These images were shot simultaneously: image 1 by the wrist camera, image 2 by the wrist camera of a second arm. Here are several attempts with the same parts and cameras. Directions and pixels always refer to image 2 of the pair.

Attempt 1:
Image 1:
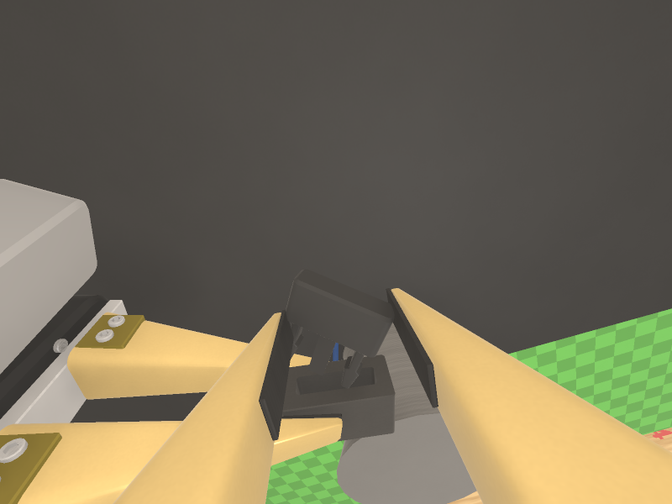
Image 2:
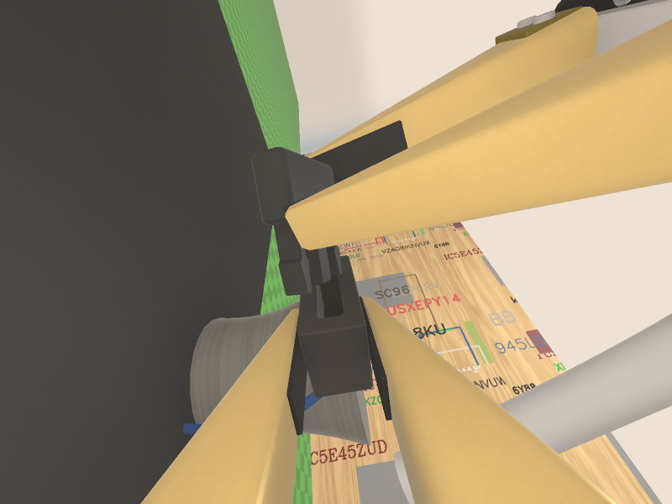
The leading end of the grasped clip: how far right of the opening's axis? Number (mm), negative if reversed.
-2.8
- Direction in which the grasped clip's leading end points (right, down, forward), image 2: [0.16, 0.98, 0.08]

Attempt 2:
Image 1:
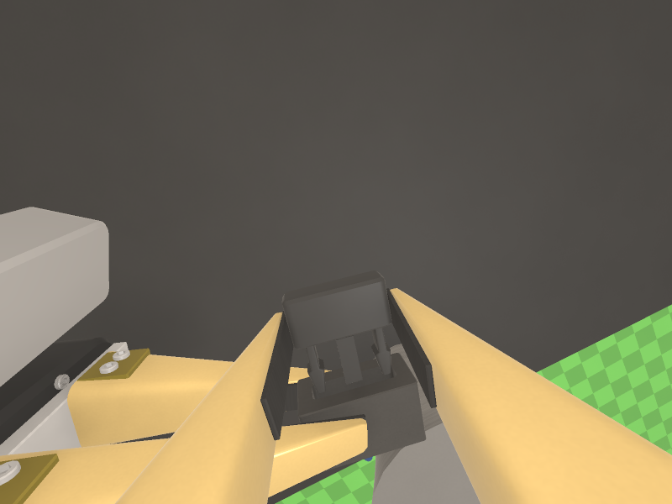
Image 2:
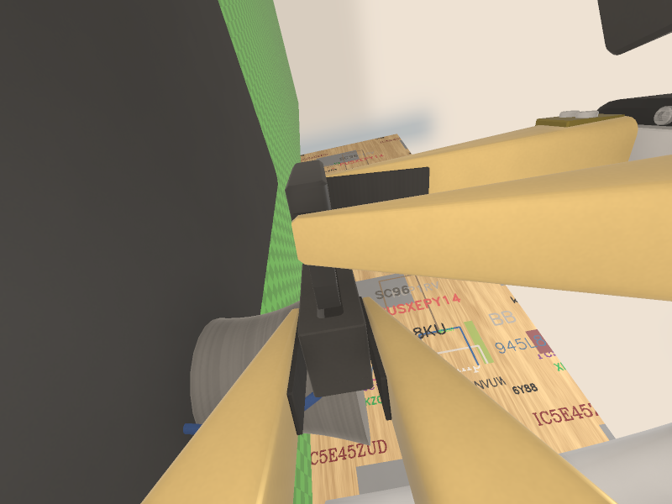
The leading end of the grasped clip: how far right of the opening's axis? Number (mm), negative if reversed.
0.0
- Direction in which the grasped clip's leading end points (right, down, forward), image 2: [0.14, 0.89, 0.44]

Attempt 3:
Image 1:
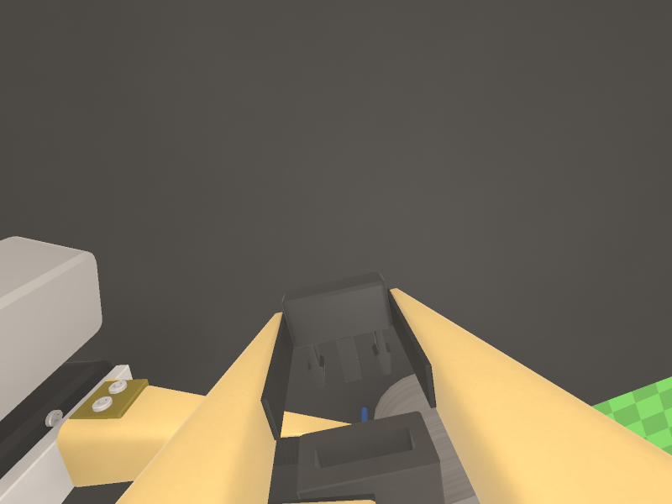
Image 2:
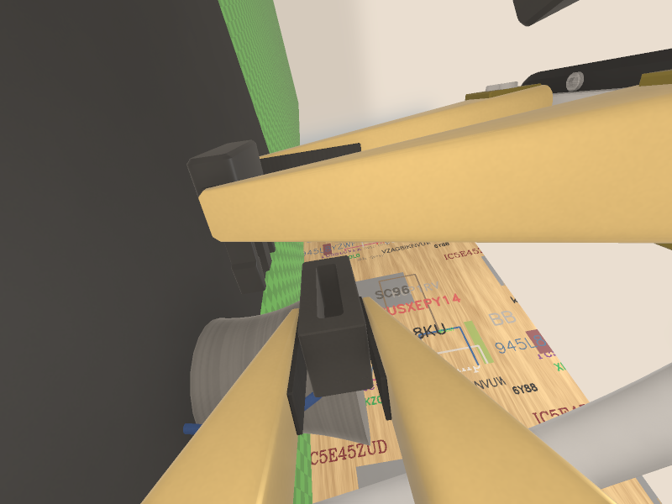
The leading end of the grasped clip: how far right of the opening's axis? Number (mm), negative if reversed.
-18.6
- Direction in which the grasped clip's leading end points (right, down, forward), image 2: [0.13, 0.88, 0.45]
